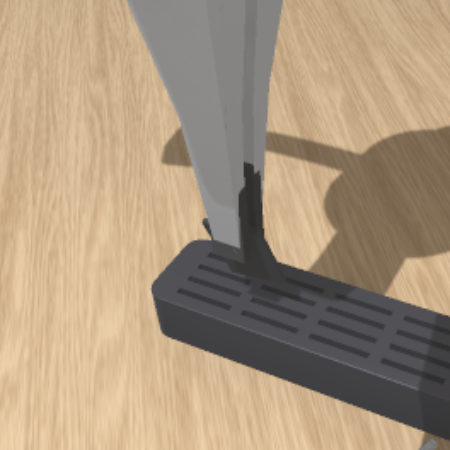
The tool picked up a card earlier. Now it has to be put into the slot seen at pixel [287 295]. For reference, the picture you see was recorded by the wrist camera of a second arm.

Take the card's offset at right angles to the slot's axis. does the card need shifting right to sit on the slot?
yes
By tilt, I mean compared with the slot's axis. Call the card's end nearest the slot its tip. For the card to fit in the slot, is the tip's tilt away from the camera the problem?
Yes
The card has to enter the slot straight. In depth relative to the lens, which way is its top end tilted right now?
Toward the lens
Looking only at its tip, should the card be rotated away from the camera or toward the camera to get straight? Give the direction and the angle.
Toward the camera, 8.6°
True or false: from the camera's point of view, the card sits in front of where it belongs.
True
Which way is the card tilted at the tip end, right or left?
Right
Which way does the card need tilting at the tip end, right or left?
Left
